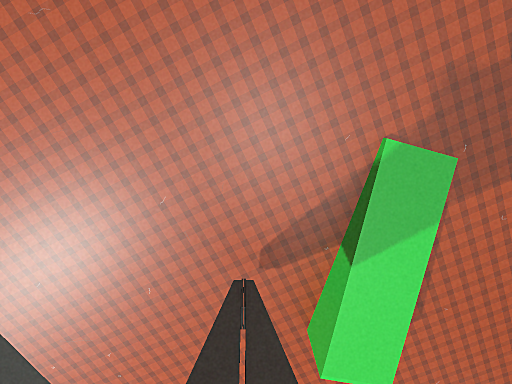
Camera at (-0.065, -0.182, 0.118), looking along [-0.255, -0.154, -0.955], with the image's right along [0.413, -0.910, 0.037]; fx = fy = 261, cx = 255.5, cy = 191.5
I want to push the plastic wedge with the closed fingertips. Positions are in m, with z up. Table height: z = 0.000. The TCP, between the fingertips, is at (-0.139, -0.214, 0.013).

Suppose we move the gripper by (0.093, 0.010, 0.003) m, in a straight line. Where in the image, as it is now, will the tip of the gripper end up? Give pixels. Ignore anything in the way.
(319, 87)

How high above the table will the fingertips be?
0.016 m

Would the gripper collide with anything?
No.

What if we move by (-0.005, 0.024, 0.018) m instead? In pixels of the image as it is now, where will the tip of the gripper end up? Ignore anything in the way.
(182, 307)
